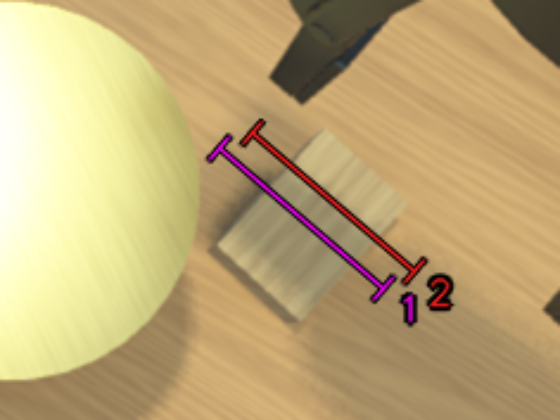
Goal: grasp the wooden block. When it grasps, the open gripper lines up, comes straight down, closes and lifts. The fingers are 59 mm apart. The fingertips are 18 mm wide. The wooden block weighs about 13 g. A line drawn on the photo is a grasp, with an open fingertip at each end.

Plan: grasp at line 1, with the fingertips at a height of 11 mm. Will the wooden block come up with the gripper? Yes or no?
Yes
